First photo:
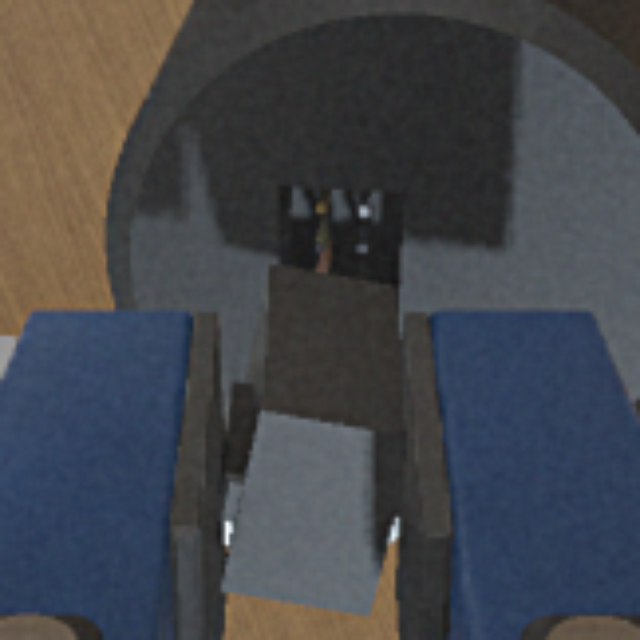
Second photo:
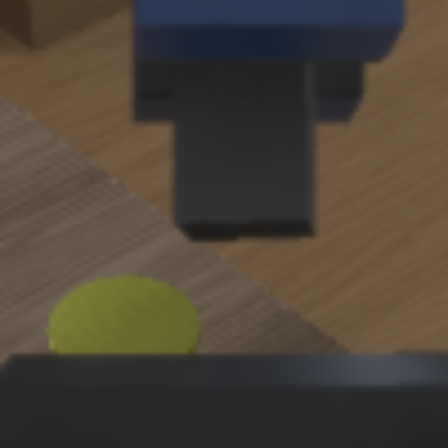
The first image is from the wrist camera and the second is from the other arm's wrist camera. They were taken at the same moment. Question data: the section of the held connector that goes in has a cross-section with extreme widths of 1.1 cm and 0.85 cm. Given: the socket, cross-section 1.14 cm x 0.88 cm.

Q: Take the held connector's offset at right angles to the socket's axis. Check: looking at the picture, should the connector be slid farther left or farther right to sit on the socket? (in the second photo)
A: Farther left
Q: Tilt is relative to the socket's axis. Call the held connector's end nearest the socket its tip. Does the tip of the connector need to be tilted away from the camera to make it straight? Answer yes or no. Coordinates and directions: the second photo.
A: yes
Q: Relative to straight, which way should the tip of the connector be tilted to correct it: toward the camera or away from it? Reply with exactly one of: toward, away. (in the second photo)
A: away
